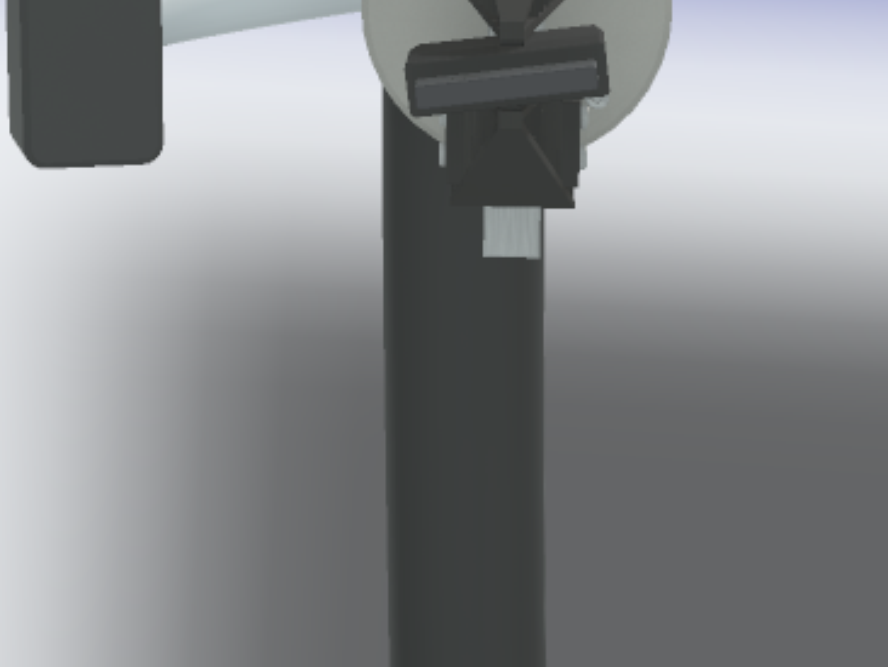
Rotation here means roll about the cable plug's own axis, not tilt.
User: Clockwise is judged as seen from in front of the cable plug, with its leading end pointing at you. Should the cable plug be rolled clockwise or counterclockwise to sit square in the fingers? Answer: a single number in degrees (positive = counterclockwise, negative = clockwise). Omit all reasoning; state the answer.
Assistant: -8
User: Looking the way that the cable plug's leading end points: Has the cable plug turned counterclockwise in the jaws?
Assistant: no
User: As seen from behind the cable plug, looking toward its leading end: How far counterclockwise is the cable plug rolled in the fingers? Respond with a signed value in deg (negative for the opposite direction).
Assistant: -8
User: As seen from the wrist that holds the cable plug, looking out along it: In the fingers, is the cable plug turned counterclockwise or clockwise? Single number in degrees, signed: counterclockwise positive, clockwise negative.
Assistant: -8
